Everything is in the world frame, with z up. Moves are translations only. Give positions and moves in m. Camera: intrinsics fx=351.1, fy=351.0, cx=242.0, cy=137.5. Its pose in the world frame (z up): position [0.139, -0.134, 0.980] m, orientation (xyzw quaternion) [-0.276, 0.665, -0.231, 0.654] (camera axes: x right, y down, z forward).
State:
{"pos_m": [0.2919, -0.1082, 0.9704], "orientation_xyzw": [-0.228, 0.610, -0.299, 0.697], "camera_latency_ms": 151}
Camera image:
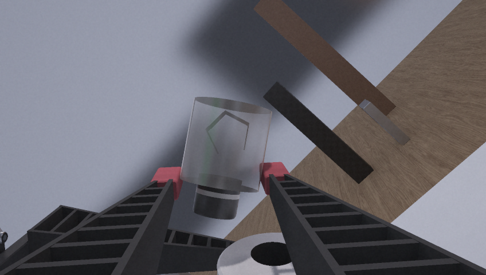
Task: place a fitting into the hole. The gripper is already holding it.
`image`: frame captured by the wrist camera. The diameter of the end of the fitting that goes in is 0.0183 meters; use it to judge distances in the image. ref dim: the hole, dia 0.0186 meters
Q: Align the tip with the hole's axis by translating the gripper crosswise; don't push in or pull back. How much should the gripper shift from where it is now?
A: [-0.0063, -0.0159, -0.0180]
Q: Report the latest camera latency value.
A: 151 ms
